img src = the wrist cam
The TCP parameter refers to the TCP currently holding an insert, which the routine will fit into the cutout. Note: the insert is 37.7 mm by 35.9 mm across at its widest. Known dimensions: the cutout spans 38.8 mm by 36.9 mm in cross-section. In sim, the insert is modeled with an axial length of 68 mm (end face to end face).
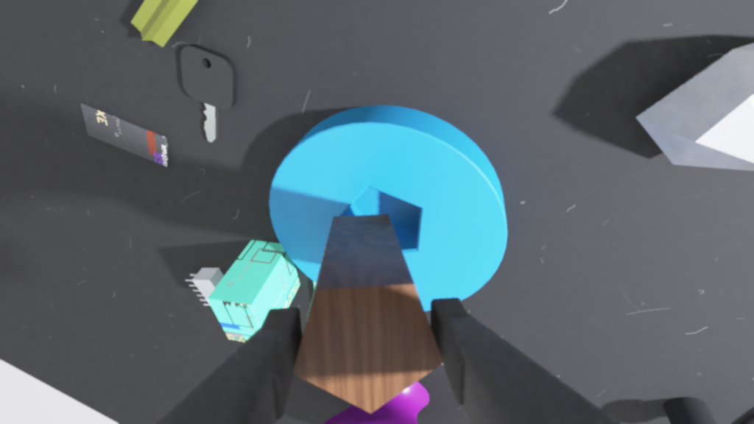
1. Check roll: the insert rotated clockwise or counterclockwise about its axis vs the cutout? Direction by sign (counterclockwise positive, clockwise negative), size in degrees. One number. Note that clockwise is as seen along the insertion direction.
22

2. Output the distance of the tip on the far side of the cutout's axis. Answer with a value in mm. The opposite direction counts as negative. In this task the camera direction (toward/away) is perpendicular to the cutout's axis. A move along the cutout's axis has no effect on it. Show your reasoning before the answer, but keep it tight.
Tip at (362, 250), cutout at (381, 225)
Gap along the axis ≈ 11.9 mm
Pushed straight in, it lands at (368, 233)
Its miss has a component of 11.7 px to the far side
Scale that way ≈ 1.63 px/mm
Offset = 11.7 / 1.63 = 7.2 mm
Answer: 7.2

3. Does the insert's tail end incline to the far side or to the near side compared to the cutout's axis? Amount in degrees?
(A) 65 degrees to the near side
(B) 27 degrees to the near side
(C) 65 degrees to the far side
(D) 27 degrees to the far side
B
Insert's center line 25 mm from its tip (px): (363, 274)
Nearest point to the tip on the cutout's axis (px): (376, 242)
